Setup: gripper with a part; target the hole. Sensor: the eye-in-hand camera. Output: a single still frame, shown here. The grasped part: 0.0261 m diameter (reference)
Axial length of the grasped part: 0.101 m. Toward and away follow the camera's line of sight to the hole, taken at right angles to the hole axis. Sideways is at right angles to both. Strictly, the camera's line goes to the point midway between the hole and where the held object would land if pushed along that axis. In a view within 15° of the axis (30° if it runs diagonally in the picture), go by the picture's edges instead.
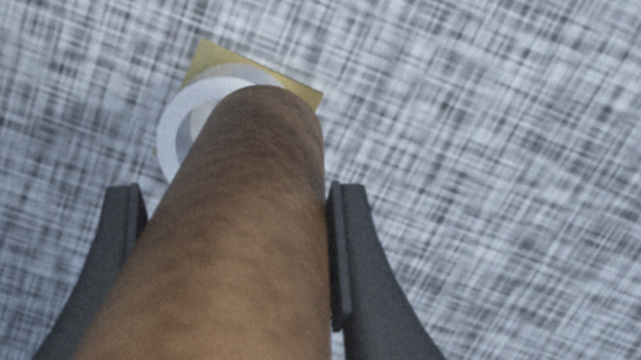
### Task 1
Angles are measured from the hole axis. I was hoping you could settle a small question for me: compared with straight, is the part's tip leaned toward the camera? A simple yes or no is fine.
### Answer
Yes
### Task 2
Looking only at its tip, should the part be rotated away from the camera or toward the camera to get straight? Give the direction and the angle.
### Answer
Away from the camera, 2°
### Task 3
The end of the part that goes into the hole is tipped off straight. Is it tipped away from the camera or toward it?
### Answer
toward
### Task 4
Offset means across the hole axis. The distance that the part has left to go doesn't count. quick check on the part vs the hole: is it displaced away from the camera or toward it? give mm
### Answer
toward the camera, 13 mm
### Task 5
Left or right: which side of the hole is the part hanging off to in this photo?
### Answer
right
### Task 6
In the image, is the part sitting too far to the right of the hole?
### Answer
Yes
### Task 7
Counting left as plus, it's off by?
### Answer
-8 mm
